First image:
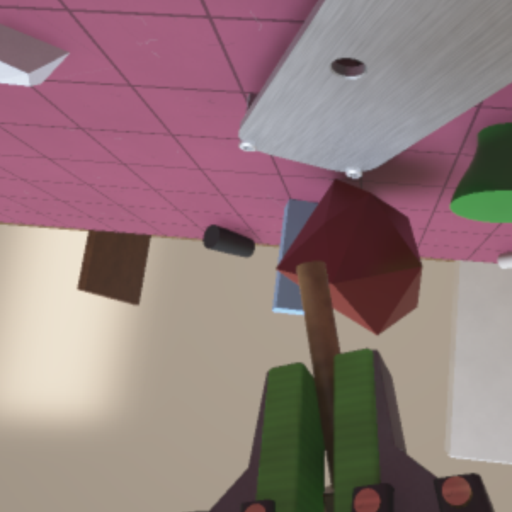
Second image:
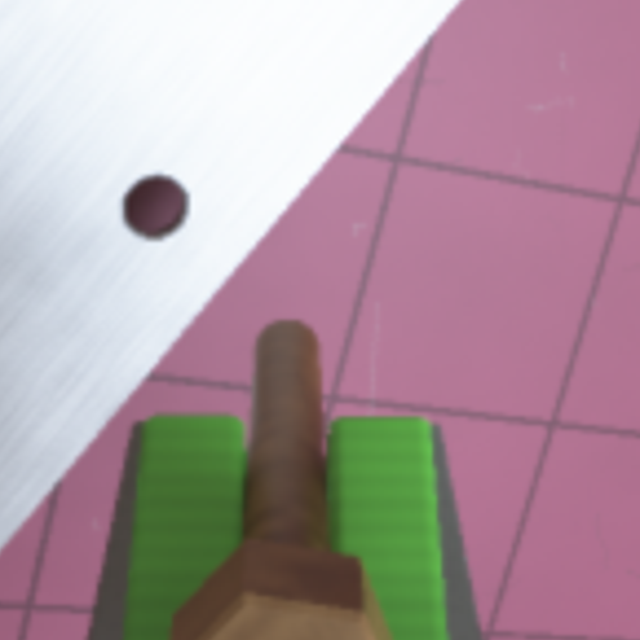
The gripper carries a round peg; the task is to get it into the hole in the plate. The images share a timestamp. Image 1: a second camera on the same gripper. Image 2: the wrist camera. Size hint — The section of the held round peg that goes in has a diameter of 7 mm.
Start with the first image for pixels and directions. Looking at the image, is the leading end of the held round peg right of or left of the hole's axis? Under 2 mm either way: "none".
left
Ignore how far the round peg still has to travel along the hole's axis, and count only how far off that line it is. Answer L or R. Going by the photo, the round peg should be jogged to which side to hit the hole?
R
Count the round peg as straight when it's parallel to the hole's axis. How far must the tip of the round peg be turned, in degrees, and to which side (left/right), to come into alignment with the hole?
15 degrees, right
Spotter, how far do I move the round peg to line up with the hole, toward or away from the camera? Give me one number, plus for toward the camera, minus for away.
+1 mm
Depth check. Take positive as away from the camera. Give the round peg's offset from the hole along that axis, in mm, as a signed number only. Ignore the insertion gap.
+1
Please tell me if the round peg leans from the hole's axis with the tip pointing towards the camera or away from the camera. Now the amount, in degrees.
away, 5°
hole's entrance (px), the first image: (348,68)
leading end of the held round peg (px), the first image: (310,265)
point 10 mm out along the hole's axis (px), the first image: (344,104)
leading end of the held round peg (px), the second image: (287,349)
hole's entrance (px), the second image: (155,207)
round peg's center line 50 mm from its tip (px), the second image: (285,631)
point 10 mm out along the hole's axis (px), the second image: (169,229)
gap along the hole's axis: 52 mm
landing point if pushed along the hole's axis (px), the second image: (186,206)
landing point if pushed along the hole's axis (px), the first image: (332,69)
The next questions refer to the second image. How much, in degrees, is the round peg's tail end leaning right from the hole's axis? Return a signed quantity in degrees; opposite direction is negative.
-16
